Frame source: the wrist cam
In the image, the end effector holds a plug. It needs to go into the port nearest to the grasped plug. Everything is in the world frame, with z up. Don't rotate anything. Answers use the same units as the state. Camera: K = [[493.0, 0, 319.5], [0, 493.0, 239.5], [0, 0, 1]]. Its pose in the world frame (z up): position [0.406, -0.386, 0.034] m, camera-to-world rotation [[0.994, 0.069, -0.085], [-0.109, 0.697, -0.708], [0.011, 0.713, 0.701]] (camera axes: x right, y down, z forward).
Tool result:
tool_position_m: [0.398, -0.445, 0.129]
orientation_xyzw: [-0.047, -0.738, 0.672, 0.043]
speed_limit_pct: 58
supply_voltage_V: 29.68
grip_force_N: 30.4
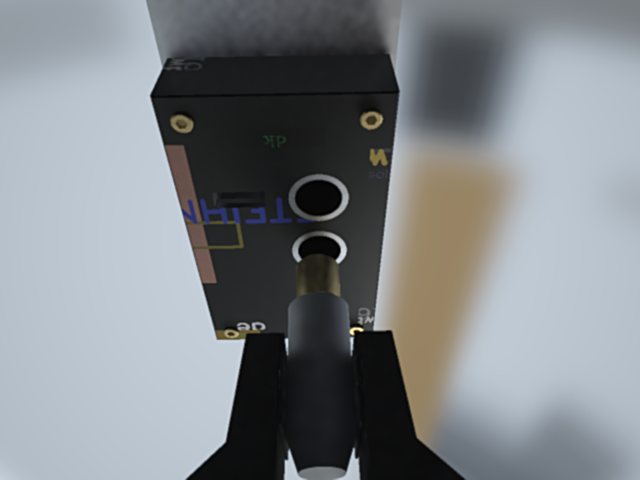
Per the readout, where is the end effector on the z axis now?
0.129
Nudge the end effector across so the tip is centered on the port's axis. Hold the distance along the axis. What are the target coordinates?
[0.399, -0.445, 0.128]
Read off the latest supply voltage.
29.68 V
